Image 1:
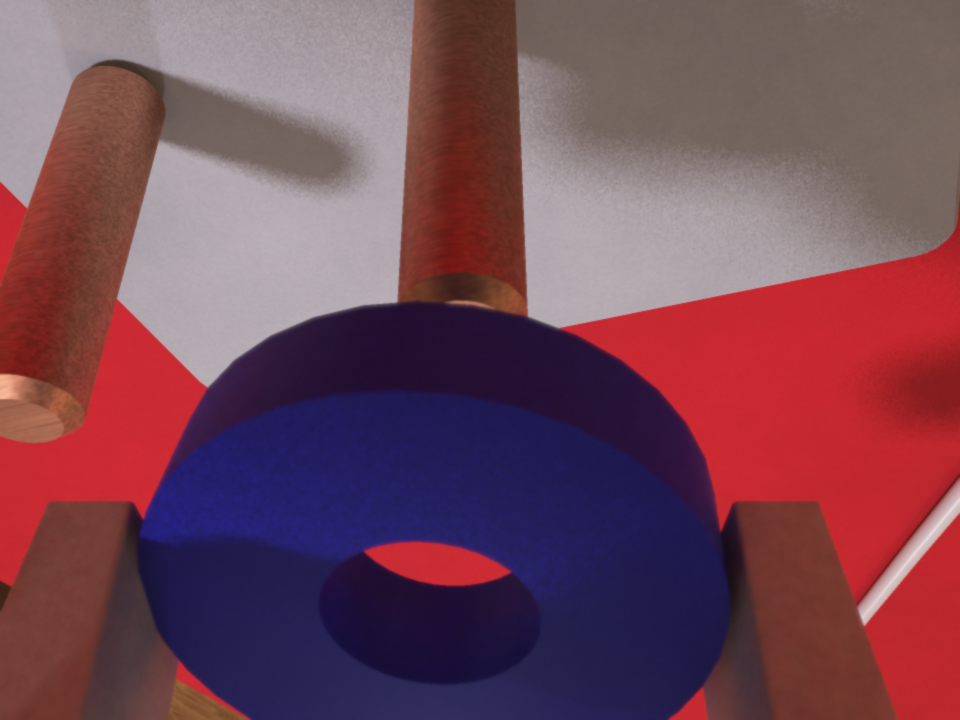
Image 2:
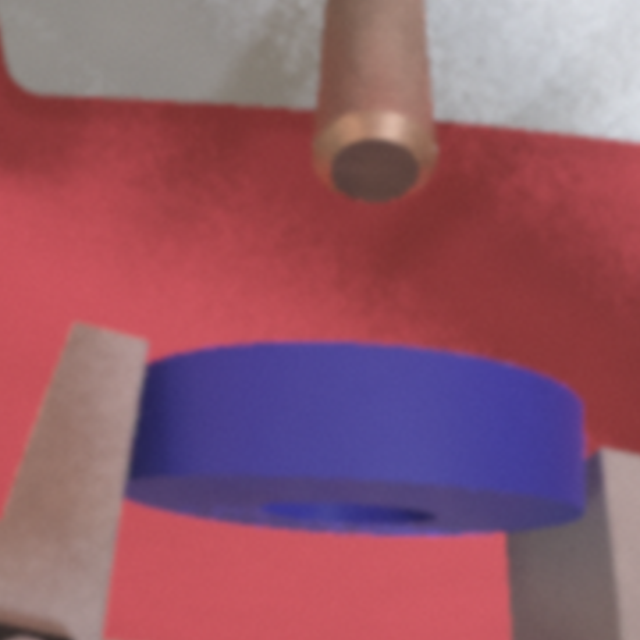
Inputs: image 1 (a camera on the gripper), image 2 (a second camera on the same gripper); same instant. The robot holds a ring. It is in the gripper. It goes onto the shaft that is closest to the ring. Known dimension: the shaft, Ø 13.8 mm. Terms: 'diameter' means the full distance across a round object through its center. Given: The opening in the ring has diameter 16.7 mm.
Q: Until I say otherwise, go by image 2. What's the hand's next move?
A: Swing the ring's tail end 2 deg to the right and 17 deg nearer to the camera, pivoting on its leading end. Move the ring 2.0 mm to the right and 7.5 mm nearer to the camera. Then guide it straight on.
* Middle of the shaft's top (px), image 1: [462, 330]
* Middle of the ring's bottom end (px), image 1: [443, 519]
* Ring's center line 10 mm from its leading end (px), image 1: [429, 617]
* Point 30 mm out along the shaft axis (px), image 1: [460, 606]
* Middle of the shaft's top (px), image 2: [374, 171]
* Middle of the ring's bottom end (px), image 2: [353, 411]
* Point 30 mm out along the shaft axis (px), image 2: [374, 411]
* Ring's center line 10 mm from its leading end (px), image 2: [348, 513]
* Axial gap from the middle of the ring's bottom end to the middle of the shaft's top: 25.5 mm
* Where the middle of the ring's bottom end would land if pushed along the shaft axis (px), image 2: [356, 219]
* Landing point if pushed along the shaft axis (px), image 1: [448, 282]

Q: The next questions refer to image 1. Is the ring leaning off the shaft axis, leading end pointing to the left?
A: No

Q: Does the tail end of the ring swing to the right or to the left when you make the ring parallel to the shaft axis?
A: Right
